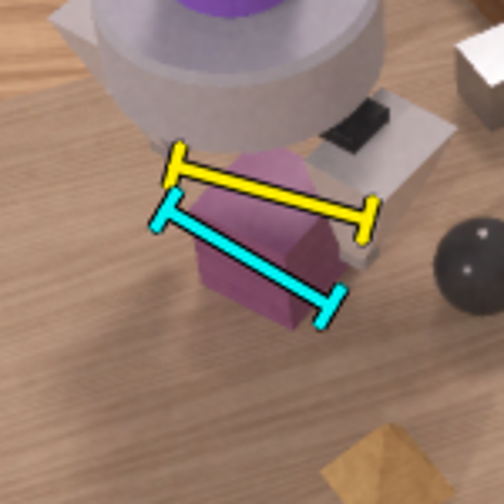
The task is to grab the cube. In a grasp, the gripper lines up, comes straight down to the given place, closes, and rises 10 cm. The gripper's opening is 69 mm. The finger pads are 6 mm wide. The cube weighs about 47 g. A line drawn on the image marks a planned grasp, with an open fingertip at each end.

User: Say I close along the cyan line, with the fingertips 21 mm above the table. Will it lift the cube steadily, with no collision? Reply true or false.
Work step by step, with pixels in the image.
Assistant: Open fingertips: (166, 209) and (330, 306)
Way in: clear.
The fingers overlap it by 16 mm from their tips.
Width at the pads: 37 mm
Once gripped, the pads press on it head-on.
Weight: about 47 g
Center of mass: (275, 233), 16 mm horizontally from the middle of where it's gripped
The pads can hold that.
Answer: true
